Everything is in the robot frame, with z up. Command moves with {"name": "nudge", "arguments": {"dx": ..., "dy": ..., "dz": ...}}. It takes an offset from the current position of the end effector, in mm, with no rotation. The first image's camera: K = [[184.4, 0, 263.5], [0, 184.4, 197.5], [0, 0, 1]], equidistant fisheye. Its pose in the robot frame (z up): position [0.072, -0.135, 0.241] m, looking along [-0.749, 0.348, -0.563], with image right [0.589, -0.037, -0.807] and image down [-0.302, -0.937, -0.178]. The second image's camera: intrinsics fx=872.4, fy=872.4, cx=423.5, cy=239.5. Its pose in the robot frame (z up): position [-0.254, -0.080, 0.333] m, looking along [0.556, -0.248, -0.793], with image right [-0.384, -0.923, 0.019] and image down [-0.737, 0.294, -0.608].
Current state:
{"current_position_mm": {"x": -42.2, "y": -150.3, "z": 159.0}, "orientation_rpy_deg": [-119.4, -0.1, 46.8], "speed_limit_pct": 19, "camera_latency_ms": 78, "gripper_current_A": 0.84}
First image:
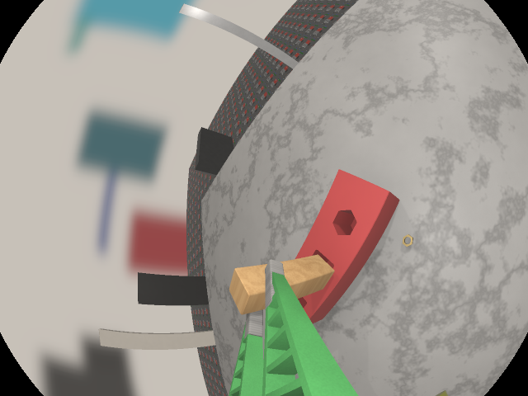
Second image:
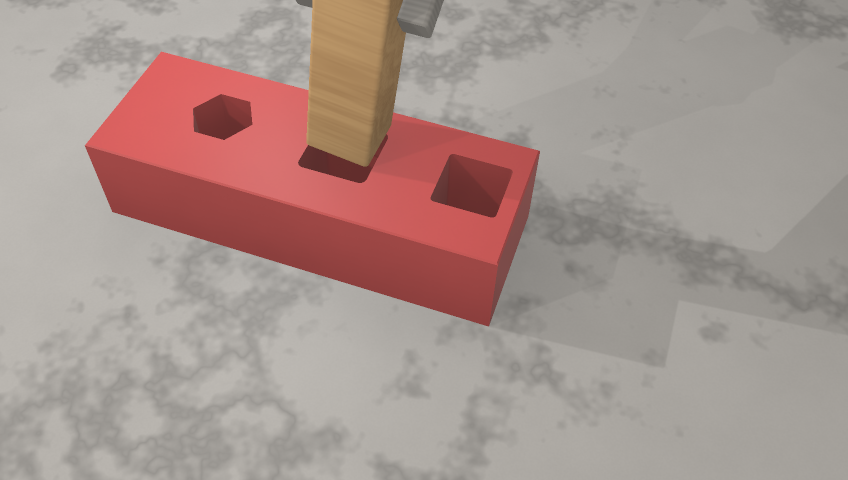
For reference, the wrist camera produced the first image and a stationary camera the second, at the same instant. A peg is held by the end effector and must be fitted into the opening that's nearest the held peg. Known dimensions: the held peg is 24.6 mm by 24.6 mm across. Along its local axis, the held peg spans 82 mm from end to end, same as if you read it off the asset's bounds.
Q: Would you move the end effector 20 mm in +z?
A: {"name": "nudge", "arguments": {"dx": 0.0, "dy": 0.0, "dz": 20.0}}
